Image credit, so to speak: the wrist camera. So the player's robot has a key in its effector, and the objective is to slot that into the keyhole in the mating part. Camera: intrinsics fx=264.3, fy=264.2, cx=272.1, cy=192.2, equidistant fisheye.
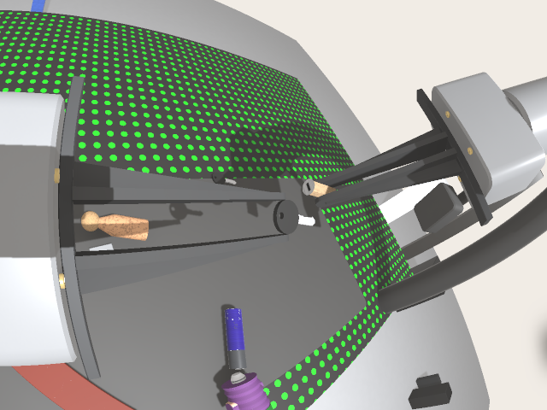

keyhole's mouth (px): (308, 186)
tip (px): (313, 221)
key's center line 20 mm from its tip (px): (295, 218)
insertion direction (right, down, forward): [0.77, 0.20, 0.60]
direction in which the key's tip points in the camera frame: [0.69, 0.18, 0.70]
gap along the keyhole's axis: 0.8 mm
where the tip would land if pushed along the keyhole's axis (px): (314, 221)
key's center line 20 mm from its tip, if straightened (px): (292, 217)
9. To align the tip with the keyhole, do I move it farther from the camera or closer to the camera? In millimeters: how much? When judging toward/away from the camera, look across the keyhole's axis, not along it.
14.3 mm farther
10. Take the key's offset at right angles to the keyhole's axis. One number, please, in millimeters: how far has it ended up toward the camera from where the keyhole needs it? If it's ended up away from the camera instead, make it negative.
+14.3 mm
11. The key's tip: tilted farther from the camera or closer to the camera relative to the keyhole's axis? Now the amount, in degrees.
8° farther
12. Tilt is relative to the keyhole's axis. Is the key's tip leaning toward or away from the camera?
It's leaning away from the camera.
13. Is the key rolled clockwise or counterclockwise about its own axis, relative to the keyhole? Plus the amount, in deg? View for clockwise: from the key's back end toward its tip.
Hard to tell from this view: probably between 37° clockwise and 2° counterclockwise. A closer look or another angle would help.
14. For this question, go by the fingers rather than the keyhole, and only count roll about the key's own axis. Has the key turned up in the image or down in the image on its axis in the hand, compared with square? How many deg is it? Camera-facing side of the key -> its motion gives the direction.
Unclear from this view: probably between 20° up and 19° down. A closer look or another angle would help.
